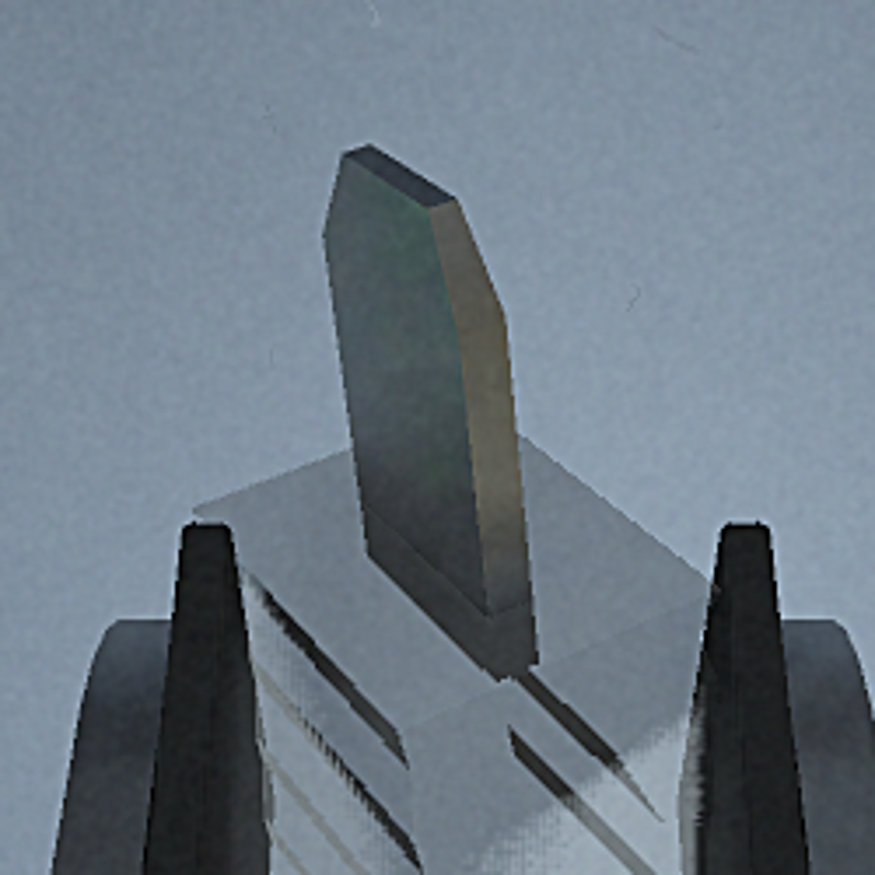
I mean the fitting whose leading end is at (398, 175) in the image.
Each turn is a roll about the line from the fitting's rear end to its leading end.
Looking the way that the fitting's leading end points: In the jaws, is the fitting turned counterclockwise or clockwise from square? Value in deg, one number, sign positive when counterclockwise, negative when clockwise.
-31
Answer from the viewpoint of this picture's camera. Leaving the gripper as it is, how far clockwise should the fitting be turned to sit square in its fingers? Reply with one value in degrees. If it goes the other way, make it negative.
+31
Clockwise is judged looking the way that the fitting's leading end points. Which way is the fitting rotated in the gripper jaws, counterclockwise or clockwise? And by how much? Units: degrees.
Clockwise, 31°
